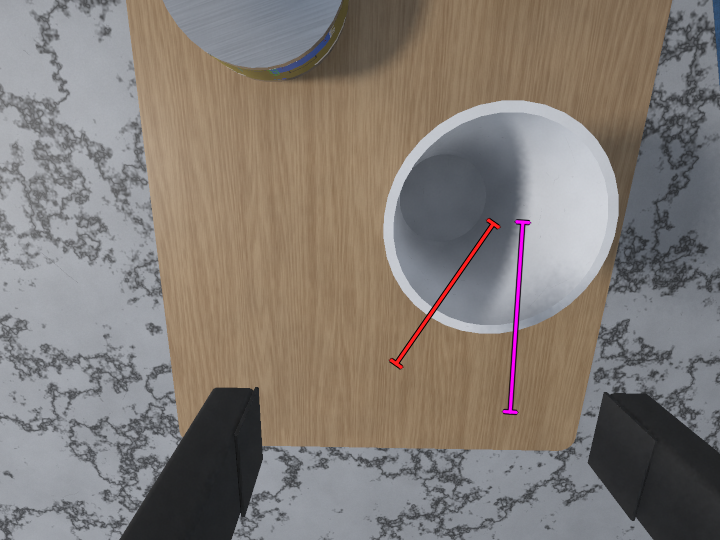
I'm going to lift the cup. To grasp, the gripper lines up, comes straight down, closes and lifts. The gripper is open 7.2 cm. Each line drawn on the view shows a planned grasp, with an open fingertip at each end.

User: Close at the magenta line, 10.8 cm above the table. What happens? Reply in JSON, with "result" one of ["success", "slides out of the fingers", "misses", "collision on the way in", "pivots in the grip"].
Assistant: {"result": "misses"}

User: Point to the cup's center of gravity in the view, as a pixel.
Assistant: (461, 208)
